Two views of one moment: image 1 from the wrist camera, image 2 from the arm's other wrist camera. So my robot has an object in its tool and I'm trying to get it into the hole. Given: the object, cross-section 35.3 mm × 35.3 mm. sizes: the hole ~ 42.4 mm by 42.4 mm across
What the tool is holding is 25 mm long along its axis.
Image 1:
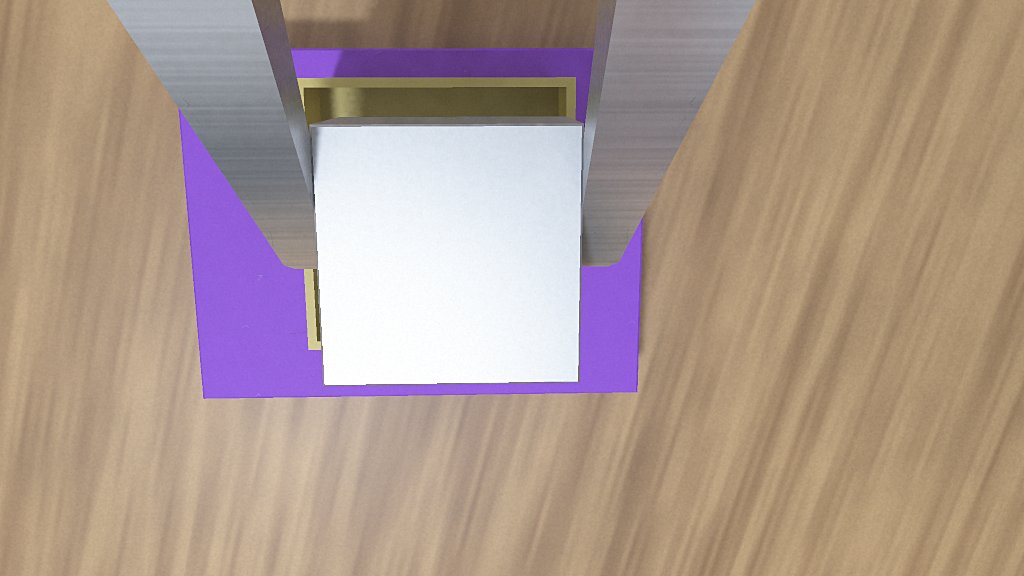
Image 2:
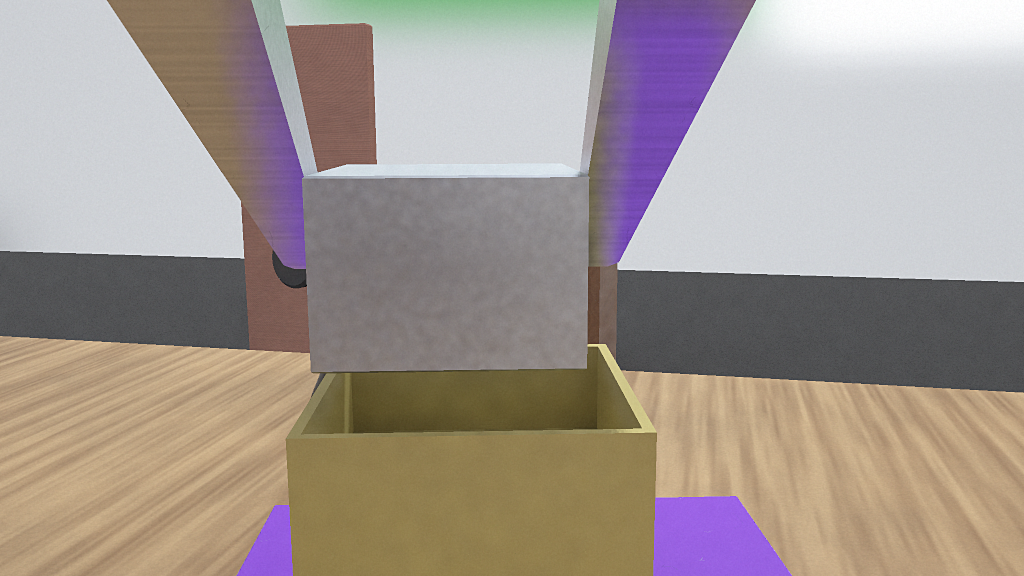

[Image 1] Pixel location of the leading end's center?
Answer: (454, 228)
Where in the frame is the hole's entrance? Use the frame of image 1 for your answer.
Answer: (438, 217)
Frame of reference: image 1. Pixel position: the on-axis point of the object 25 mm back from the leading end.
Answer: (449, 258)
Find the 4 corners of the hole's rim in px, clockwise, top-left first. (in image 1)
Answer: (303, 87), (566, 86), (563, 338), (317, 341)
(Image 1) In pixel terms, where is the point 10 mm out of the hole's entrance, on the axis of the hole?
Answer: (435, 227)
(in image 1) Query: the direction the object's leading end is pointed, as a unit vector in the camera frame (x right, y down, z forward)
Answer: [-0.04, -0.23, 0.97]
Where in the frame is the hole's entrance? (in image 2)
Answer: (473, 383)
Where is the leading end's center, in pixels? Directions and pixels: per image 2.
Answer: (453, 339)
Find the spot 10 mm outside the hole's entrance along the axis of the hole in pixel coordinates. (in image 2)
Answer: (473, 316)
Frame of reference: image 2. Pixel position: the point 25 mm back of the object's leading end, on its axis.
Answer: (450, 169)
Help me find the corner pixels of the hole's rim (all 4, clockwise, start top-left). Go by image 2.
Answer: (350, 349), (597, 346), (642, 428), (300, 434)
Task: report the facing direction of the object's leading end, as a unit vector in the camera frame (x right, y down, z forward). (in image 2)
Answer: [0.00, 0.98, 0.18]
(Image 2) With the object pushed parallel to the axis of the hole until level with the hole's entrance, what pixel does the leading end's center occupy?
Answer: (454, 381)
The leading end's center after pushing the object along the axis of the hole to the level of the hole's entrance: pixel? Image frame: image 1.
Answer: (455, 222)
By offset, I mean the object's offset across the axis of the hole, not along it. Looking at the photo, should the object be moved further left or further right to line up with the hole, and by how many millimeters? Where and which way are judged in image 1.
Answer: Further left, 2.9 mm
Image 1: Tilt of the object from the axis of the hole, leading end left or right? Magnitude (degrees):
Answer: Right, 0.1 deg
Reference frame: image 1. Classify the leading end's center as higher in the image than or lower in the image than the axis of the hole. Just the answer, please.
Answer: Lower
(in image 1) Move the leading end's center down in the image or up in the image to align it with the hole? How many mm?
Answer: Up, 0.8 mm
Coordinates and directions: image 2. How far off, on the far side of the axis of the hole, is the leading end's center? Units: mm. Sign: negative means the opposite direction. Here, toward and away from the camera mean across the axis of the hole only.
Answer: 0.9
